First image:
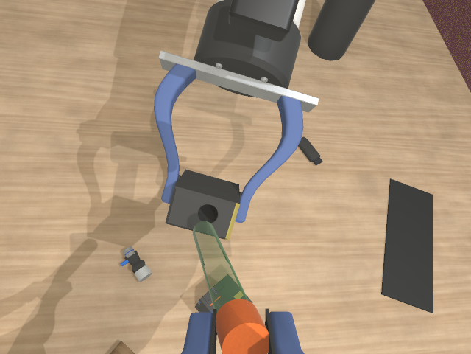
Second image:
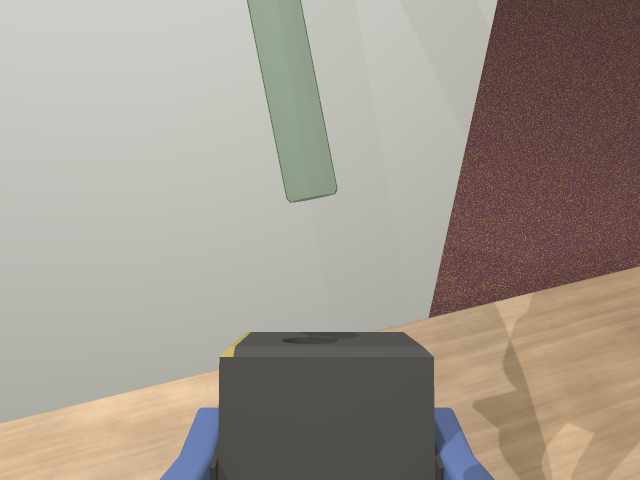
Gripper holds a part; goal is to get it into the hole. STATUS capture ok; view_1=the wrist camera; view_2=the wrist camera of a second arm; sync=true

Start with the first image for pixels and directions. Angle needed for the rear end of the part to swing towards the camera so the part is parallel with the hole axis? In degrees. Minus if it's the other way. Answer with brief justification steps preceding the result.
Tip at (203, 230)
50 mm back along its center line: (217, 269)
If it were straight, that would be at (193, 274)
The difference has a component of 8.9 px nearer to the camera
At about 2.08 px/mm, that's 8.9 / 2.08 = 4.3 mm
Its rear end leans asin(4.3 / 50) = 5° that way, so its tip points further from the camera
=> -5
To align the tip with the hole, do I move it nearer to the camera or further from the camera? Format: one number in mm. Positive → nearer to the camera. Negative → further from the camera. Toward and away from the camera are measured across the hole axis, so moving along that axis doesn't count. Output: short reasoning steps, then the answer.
The first image: tip at (203, 230), hole at (207, 214)
The second image: tip at (312, 198), hole at (310, 339)
Let g be the gap along the axis, d the offset away from the first image's camera, and s the offset to the right in the first image
s ≈ -0.4 mm
In the first image it looks 9.9 mm out along the axis: 0.34 g + 0.94 d = 9.9
In the second image it looks 33.1 mm out along the axis: 0.99 g + 0.14 d = 33.1
Solving: g = 33.7 mm, d = -1.6 mm
=> -1.6
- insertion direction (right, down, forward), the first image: [0.00, -0.23, 0.97]
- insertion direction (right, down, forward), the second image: [0.00, 1.00, -0.06]
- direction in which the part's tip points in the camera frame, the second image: [0.19, 0.98, 0.04]
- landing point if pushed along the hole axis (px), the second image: (312, 340)
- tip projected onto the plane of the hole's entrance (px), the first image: (207, 211)
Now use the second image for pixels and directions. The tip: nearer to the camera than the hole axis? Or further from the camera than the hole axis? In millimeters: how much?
1.6 mm nearer
